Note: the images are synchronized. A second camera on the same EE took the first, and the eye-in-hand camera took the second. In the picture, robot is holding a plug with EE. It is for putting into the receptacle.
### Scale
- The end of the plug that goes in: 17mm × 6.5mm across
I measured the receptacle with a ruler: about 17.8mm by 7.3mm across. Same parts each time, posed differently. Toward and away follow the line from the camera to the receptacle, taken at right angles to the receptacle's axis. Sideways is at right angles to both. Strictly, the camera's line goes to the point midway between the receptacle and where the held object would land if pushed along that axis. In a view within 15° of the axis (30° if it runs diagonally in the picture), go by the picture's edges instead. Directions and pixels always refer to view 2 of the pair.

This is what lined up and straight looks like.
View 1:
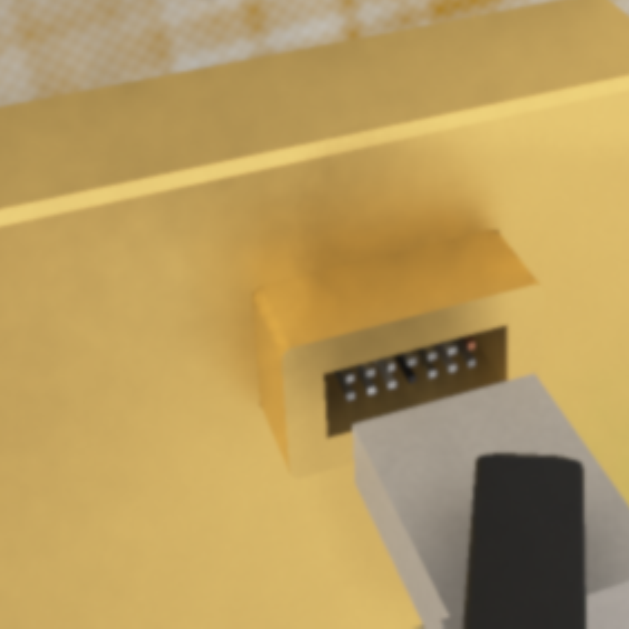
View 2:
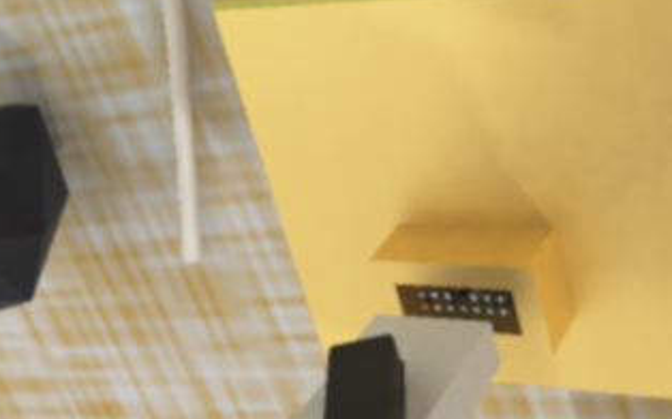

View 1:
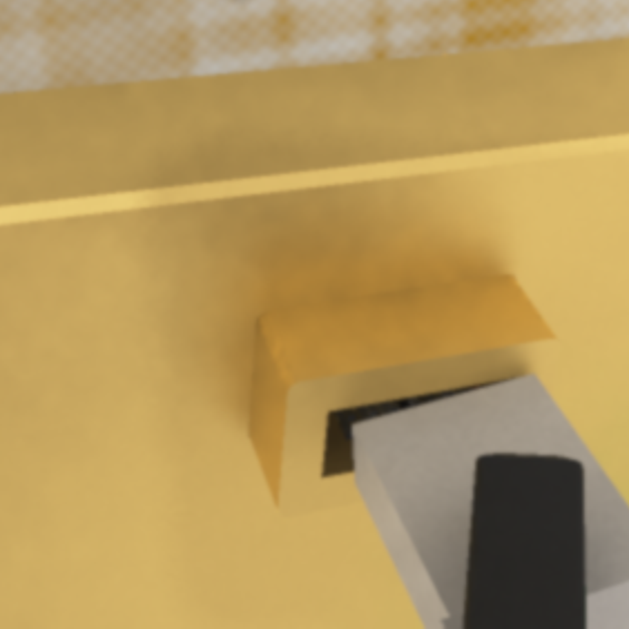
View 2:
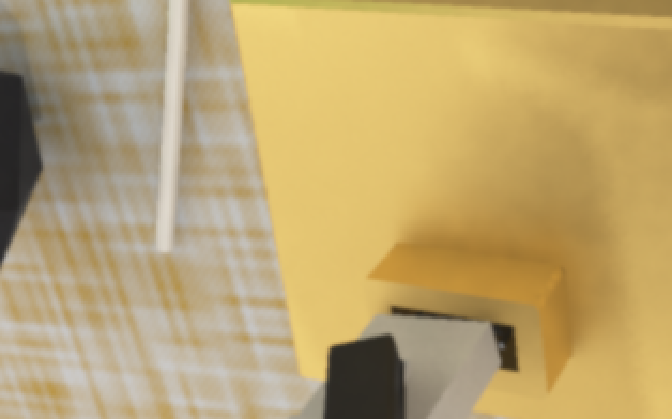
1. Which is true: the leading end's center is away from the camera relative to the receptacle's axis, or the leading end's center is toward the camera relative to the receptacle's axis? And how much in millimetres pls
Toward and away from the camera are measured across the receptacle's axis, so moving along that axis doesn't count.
Away, 1.1 mm
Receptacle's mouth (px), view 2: (453, 338)
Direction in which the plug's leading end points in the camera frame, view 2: [0.45, -0.46, 0.77]

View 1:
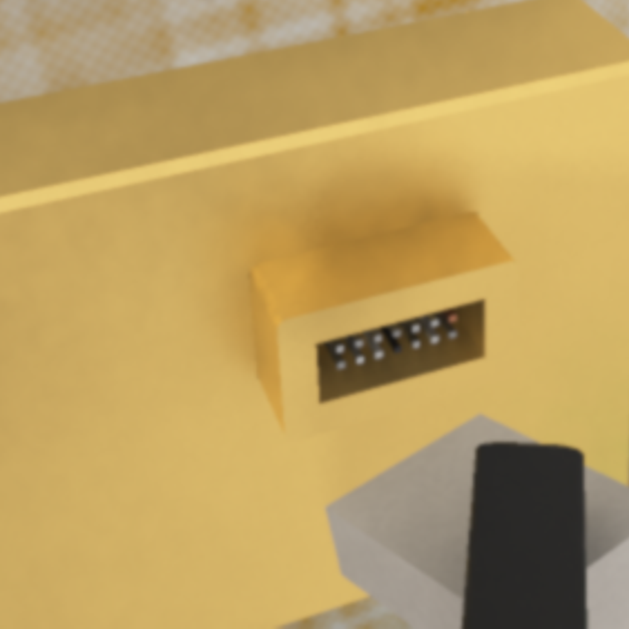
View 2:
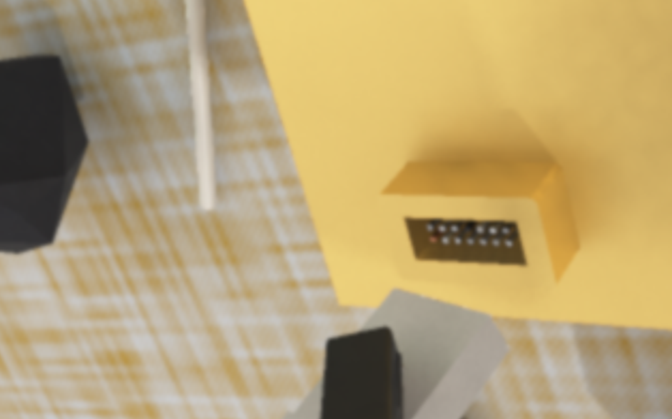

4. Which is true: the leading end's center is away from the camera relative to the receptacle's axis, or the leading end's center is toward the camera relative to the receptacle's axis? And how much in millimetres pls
Toward, 4.2 mm
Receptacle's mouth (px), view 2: (464, 241)
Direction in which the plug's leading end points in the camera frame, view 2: [0.59, -0.66, 0.47]
